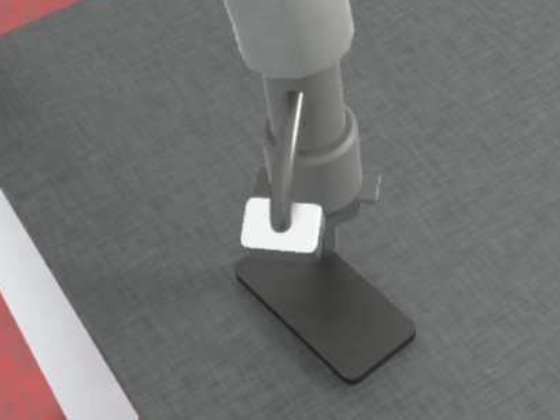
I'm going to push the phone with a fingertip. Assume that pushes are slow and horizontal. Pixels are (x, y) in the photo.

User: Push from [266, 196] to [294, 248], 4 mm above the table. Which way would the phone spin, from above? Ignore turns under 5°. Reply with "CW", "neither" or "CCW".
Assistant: neither
